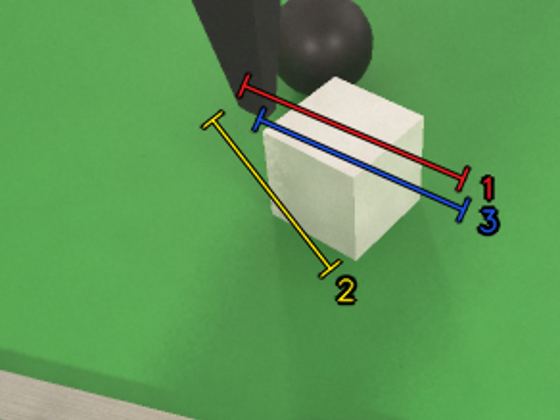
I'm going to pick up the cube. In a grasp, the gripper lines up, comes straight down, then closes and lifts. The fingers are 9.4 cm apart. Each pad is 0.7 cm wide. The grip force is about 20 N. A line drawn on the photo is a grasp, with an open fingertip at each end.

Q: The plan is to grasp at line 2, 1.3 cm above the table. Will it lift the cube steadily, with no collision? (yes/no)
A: no
